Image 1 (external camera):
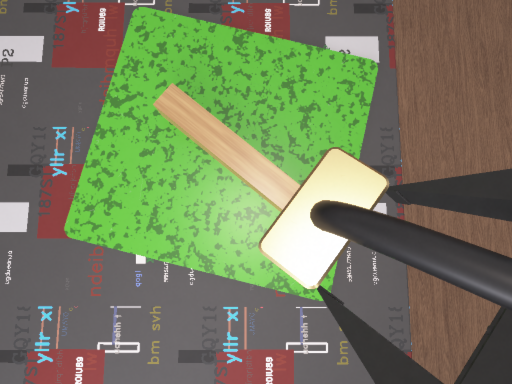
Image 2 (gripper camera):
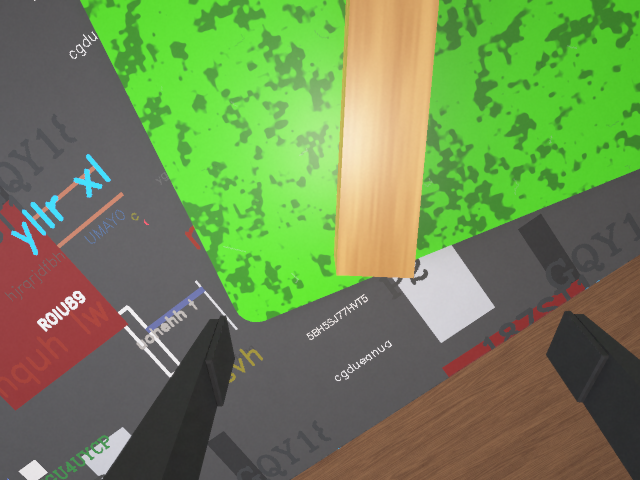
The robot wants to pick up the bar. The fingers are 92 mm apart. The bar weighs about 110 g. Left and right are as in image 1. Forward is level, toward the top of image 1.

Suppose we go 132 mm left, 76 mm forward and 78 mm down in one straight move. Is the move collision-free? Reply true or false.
false
